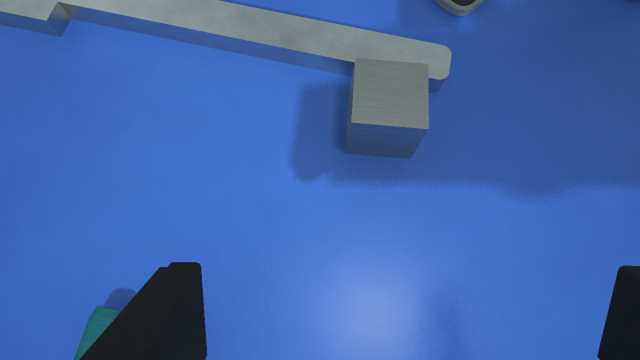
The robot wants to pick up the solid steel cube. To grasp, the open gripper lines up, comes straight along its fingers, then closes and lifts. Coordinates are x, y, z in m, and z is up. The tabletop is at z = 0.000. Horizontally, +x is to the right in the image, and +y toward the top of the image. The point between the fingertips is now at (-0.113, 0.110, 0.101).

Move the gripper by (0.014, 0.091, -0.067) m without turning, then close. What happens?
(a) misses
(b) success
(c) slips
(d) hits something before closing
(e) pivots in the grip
b

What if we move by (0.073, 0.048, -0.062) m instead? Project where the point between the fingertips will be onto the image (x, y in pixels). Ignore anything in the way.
(530, 199)

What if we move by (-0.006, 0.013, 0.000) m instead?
(380, 257)

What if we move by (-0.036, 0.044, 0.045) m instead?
(243, 44)
